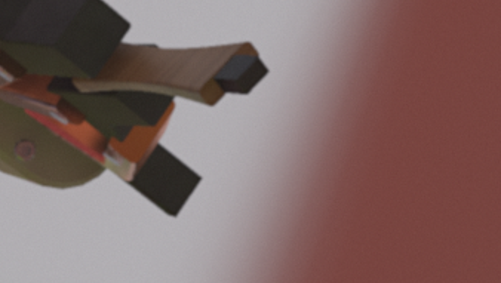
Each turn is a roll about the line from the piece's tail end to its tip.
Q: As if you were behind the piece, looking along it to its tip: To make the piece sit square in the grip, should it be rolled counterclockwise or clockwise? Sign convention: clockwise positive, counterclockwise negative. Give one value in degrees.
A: 10.7
